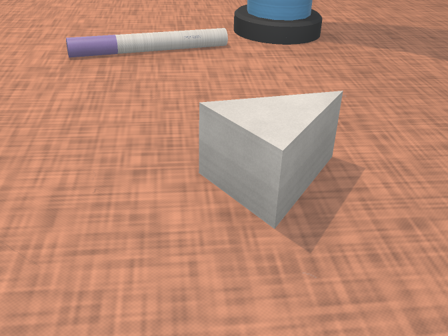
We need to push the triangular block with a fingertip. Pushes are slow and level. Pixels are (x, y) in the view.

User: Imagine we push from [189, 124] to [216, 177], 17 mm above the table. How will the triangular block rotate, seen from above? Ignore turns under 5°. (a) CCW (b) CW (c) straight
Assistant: a
